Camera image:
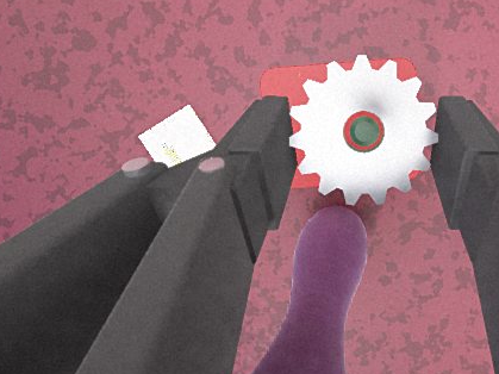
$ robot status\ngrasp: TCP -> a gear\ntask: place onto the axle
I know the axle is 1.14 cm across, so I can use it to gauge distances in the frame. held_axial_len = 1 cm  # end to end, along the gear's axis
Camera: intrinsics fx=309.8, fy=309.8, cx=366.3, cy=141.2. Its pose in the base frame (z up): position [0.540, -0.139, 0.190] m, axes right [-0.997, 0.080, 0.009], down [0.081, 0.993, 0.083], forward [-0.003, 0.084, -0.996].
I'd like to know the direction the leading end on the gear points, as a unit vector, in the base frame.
[0.00, 0.00, -1.00]
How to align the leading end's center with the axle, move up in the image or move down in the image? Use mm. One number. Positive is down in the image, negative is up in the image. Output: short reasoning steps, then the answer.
Leading end at [363, 130], axle at [364, 131]
Gap along the axis ≈ 8.2 mm
Pushed straight on, it lands at [363, 129]
Its miss has a component of 2.1 px up in the image
Scale that way ≈ 2.72 px/mm
Offset = 2.1 / 2.72 = 0.8 mm
Answer: 0.8
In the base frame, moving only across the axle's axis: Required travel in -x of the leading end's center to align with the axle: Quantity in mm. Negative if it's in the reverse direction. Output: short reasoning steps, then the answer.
Move right ≈ 0.3 mm, along [-1.00, 0.08, 0.00]
Move down in the image ≈ 0.8 mm, along [0.08, 1.00, 0.00]
x: 0.3 × -1.0 + 0.8 × 0.08 = -0.2 mm
Answer: 0.2
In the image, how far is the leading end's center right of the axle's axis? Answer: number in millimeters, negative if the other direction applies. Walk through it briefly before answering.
Leading end at [363, 130], axle at [364, 131]
Gap along the axis ≈ 8.2 mm
Pushed straight on, it lands at [363, 129]
Its miss has a component of 0.8 px left
Scale that way ≈ 2.72 px/mm
Offset = 0.8 / 2.72 = 0.3 mm
Answer: -0.3
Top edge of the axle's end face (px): [364, 121]
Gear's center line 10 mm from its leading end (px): [363, 132]
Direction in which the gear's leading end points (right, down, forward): [-0.01, -0.08, 1.00]
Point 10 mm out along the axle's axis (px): [364, 133]
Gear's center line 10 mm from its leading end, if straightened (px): [363, 132]
